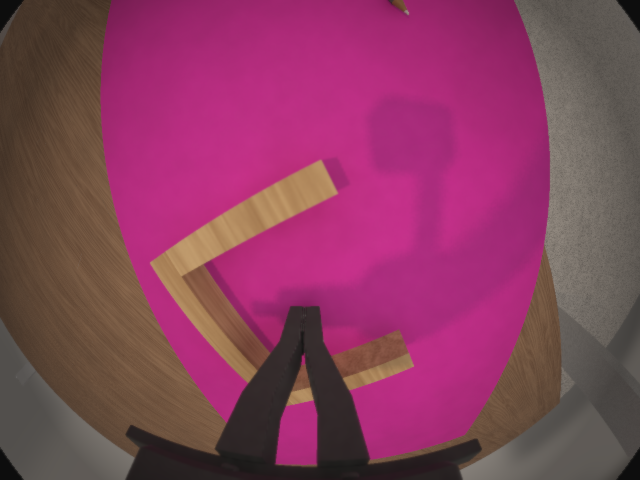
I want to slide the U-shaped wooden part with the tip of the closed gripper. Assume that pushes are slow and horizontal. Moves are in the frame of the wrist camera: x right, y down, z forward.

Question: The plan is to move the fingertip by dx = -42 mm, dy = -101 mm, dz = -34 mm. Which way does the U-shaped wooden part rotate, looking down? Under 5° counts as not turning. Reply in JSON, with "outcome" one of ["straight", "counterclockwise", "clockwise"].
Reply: {"outcome": "counterclockwise"}
